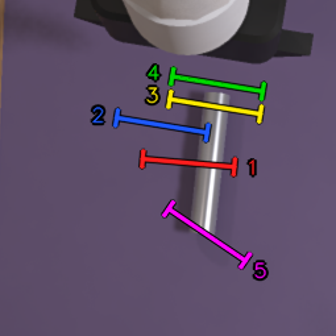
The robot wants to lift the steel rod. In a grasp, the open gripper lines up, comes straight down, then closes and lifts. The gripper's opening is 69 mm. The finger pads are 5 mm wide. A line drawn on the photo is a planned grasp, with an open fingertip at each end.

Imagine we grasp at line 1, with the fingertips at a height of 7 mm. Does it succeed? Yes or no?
Yes
